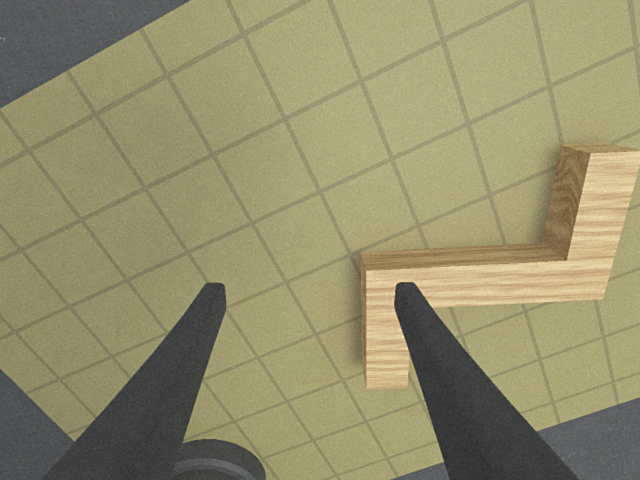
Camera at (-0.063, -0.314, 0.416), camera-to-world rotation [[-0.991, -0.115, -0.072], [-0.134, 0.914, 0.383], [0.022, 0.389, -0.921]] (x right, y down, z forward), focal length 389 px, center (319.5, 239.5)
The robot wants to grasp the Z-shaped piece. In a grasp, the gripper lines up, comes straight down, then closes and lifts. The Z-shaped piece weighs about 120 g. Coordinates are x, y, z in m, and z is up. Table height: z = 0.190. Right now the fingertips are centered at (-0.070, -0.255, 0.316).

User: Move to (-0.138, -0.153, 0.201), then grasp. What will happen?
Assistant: It's held firmly, and lifts cleanly.

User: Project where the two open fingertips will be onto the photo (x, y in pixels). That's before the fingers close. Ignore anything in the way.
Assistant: (354, 345) and (427, 345)

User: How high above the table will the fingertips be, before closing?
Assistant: 0.011 m
